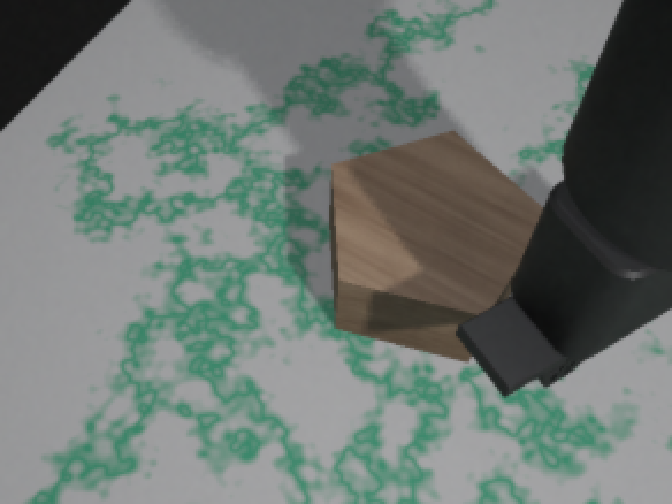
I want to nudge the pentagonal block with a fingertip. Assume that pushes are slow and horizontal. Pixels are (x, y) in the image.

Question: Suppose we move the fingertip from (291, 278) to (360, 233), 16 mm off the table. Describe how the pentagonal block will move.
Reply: It slides, and turns clockwise by about 20° (seen from above).

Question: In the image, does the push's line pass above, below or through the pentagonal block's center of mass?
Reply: Above it
